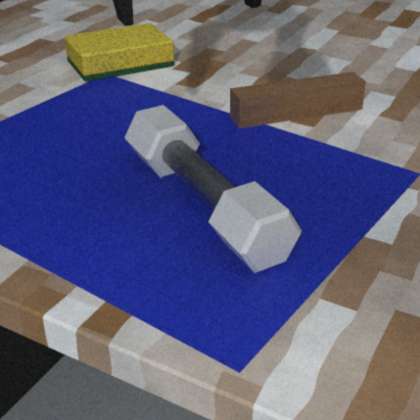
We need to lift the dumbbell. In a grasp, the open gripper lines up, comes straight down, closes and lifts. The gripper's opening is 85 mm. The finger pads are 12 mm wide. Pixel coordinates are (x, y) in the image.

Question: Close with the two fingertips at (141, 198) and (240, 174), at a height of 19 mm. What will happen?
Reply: It's held firmly, and lifts cleanly.
